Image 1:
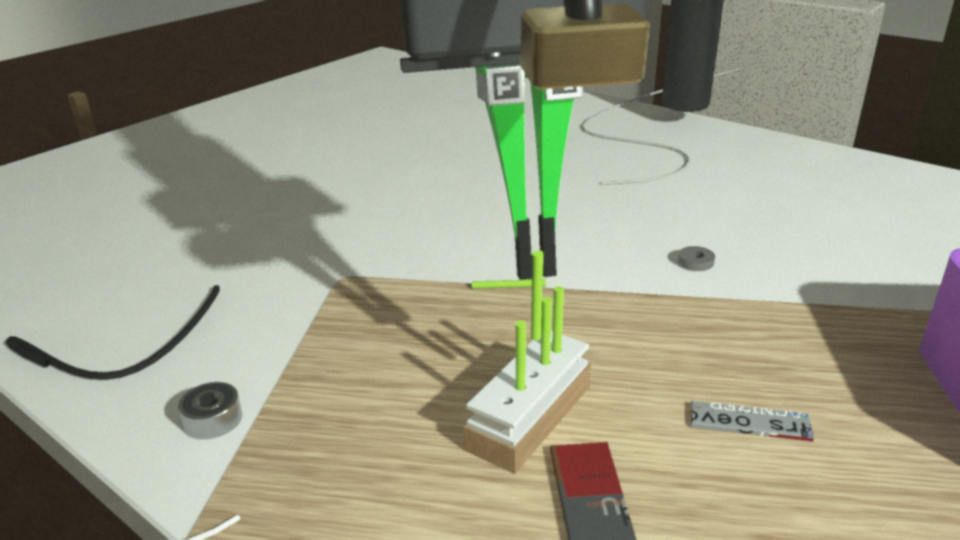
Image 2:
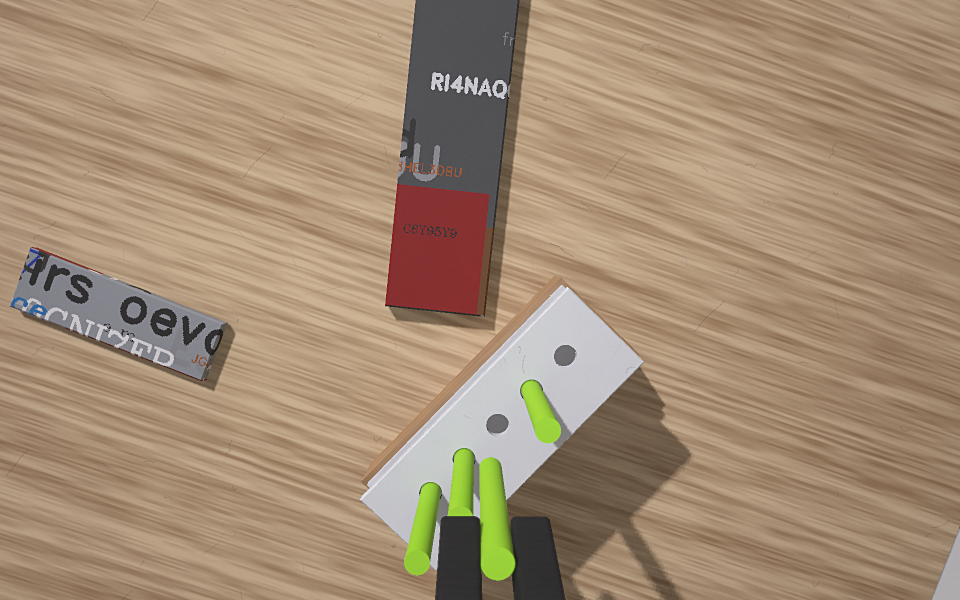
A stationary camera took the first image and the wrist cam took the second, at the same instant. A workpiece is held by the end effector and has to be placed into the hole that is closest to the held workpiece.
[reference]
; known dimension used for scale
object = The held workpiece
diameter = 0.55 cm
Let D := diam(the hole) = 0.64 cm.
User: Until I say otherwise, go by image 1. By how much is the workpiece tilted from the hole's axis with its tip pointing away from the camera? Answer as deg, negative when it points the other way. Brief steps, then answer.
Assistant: If it were straight, the workpiece would be seen about 54° from end-on
It's seen about 53° from end-on
Its rear end leans 54 - 53 = 1° nearer to the camera, so its tip points further from the camera
Answer: +1

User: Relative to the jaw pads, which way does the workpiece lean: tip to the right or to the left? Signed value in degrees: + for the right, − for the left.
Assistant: -1

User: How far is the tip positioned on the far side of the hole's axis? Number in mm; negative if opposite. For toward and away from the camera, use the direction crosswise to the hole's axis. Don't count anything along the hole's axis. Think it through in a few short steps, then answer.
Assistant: Image 1: tip at (535, 337), hole at (533, 374)
Image 2: tip at (490, 468), hole at (497, 425)
Let g be the gap along the axis, d the offset away from image 1's camera, and s the offset to the right in image 1
s ≈ 1.1 mm
In image 1 it looks 20.0 mm out along the axis: 0.79 g + 0.62 d = 20.0
In image 2 it looks 10.1 mm out along the axis: 0.25 g + 0.9 d - 0.35 s = 10.1
Solving: g = 20.7 mm, d = 5.9 mm
Answer: +5.9
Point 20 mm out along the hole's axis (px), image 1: (533, 345)
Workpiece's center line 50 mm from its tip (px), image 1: (537, 259)
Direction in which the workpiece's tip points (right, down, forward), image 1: [0.02, 0.84, 0.54]
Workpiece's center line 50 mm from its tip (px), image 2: (497, 553)
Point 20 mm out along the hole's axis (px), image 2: (500, 445)
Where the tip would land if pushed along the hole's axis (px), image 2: (488, 444)
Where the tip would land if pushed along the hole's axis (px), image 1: (535, 367)
